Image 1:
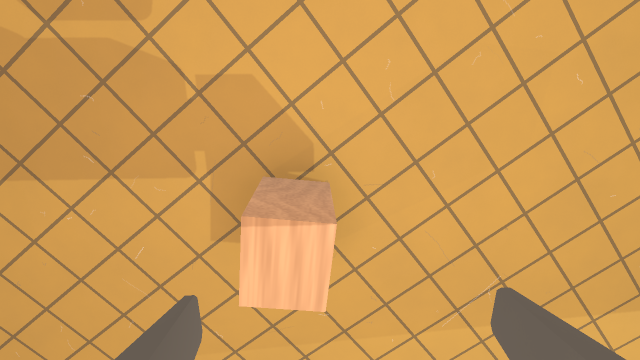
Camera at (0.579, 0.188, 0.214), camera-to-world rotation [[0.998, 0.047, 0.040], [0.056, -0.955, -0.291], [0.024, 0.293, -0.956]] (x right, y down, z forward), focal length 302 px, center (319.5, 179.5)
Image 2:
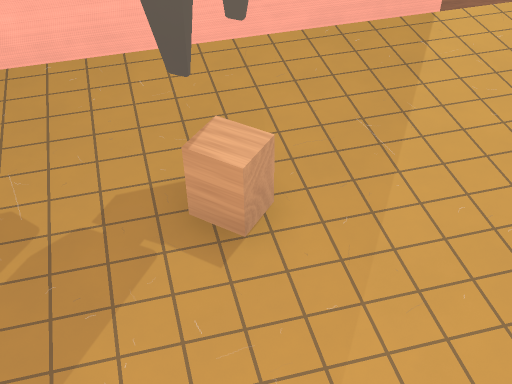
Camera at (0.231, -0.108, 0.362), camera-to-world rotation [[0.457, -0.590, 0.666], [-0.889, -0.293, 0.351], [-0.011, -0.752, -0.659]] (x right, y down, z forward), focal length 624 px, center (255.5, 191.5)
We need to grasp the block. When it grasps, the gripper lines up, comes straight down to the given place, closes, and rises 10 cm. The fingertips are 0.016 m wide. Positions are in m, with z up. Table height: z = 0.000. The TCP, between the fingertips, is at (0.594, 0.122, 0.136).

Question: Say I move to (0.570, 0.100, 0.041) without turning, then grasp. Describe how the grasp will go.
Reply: It's held firmly, and lifts cleanly.

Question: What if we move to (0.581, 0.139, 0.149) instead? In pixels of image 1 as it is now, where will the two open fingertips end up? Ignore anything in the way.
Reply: (125, 292) and (487, 283)

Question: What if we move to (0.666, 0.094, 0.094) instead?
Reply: (387, 304) and (576, 299)
